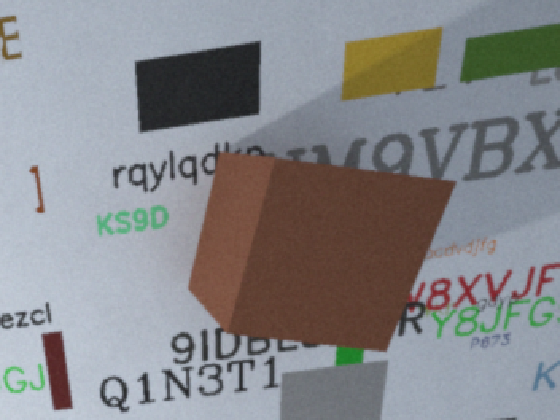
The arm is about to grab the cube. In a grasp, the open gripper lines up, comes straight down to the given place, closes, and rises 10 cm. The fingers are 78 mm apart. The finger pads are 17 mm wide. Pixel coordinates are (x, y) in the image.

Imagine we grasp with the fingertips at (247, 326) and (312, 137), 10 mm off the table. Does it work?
Yes
